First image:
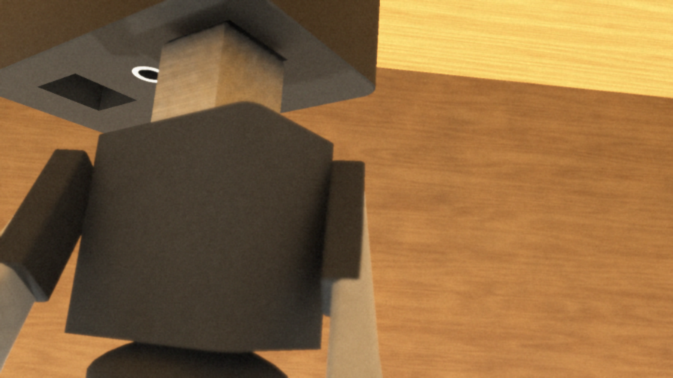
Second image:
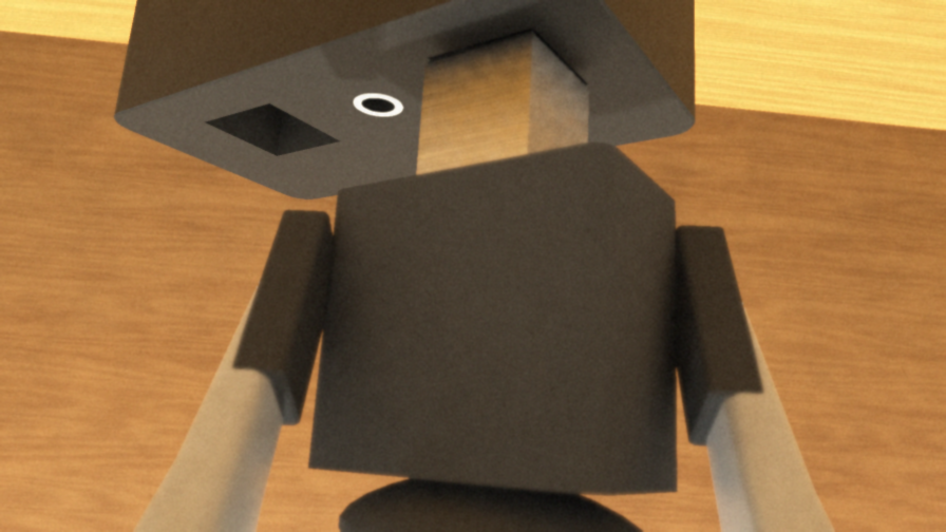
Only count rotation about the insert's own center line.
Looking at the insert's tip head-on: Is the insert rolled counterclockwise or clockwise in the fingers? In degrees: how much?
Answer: Clockwise, 32°
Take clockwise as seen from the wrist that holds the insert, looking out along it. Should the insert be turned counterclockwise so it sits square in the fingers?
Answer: No
